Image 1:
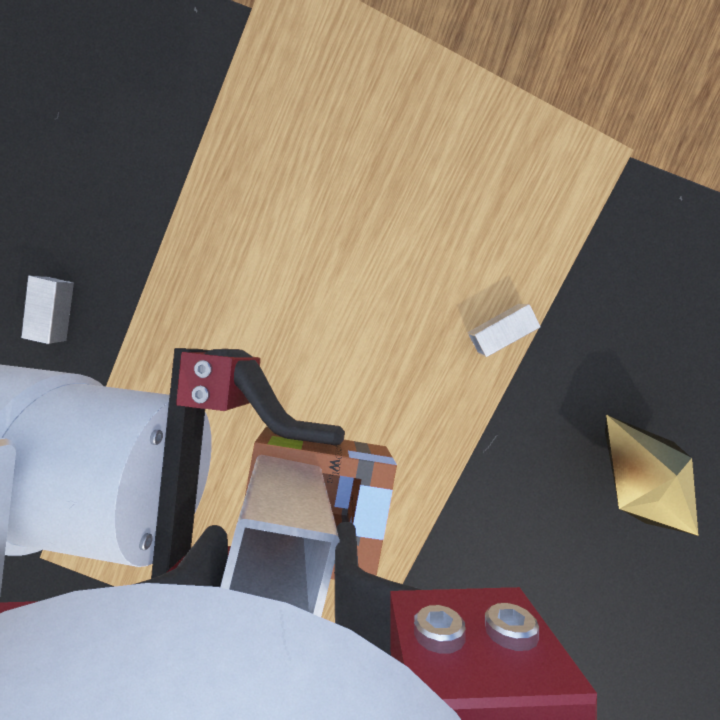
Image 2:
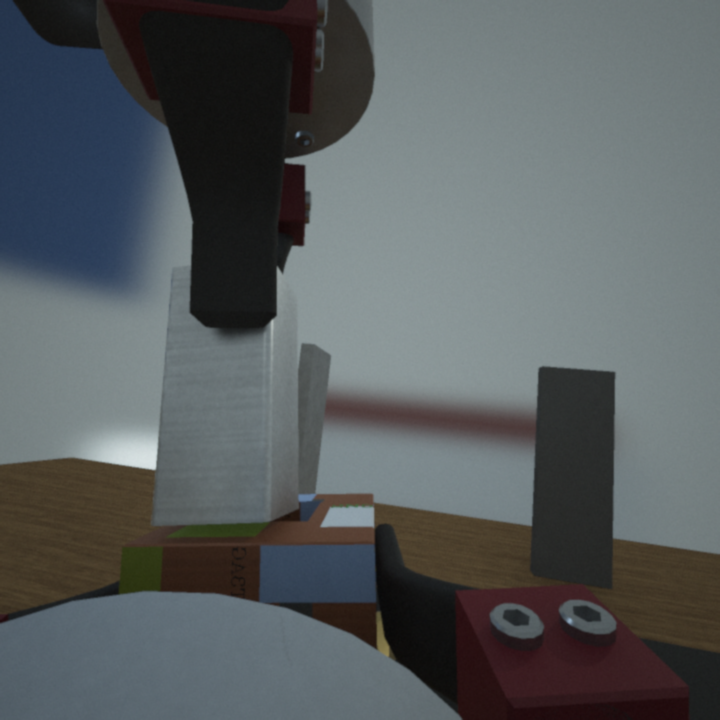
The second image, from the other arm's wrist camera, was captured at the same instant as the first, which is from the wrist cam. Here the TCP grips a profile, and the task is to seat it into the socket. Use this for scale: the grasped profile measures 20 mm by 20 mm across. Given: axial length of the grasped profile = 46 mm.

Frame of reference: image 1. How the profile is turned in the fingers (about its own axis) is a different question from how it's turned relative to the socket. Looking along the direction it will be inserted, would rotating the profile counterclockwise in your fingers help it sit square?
Yes
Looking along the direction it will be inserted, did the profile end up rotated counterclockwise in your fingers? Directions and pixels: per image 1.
No
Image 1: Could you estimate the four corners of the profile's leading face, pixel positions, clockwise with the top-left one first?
(257, 453), (322, 466), (306, 530), (241, 518)
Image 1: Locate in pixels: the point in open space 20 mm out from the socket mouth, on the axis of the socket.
(322, 537)
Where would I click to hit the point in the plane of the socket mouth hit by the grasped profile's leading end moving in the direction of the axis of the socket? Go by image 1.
(283, 490)
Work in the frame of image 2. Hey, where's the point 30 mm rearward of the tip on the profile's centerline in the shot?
(238, 356)
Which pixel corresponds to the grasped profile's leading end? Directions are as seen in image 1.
(282, 492)
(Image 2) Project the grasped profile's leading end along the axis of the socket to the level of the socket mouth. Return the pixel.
(232, 525)
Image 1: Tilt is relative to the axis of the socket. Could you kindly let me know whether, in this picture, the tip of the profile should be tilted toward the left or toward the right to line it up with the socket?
The tip should be tilted toward the right.
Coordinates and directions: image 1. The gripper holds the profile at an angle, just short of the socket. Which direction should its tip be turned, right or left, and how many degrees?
Right, 5 degrees
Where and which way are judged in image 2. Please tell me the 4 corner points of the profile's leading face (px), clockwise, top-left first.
(146, 526), (206, 511), (300, 507), (268, 522)
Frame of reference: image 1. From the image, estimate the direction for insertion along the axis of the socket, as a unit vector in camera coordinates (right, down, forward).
[-0.07, -0.03, 1.00]
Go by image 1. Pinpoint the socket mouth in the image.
(323, 506)
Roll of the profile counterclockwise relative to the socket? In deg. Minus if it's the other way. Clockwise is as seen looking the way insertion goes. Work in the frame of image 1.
-4
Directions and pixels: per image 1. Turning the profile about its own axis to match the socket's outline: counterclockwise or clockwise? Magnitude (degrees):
counterclockwise, 4°
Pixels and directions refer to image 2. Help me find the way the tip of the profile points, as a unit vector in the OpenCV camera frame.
[0.05, 0.96, -0.26]
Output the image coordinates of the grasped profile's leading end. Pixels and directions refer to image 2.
(232, 515)
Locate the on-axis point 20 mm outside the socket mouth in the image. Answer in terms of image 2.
(269, 415)
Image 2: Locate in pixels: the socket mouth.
(267, 510)
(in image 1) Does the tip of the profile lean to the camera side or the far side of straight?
It leans to the far side, by 2°.
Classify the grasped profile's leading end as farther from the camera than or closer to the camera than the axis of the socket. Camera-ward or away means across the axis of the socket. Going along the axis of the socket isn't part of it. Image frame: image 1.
closer
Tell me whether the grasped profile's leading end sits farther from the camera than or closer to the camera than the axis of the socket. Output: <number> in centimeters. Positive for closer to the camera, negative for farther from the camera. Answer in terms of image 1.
0.33
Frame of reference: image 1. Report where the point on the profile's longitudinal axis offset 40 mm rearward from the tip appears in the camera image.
(278, 562)
